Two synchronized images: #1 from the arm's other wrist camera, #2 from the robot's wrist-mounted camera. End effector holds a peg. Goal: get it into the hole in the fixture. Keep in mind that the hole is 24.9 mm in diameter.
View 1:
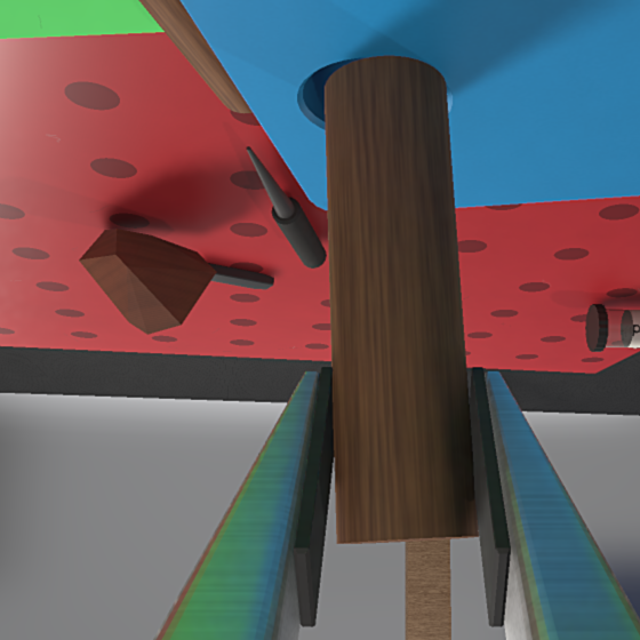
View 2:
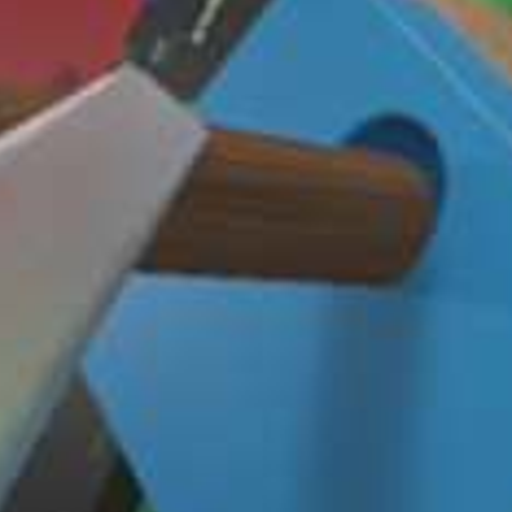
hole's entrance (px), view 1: (375, 102)
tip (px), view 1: (385, 91)
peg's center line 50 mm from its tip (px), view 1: (400, 386)
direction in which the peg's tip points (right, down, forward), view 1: [-0.05, -0.96, 0.27]
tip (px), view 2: (381, 221)
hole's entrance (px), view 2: (380, 192)
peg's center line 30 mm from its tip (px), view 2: (239, 203)
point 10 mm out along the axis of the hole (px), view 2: (339, 183)
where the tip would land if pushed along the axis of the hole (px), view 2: (384, 222)
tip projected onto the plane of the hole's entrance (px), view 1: (385, 88)
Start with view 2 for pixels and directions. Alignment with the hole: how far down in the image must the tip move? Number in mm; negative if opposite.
-4.4
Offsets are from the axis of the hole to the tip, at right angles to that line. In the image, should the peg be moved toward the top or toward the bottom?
Top
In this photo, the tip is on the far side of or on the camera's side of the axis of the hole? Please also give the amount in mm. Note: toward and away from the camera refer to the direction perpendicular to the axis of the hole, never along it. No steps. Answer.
camera's side, 2.3 mm
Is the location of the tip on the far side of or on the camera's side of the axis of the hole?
camera's side
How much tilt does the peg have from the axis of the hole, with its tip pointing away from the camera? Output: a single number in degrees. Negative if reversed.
-2
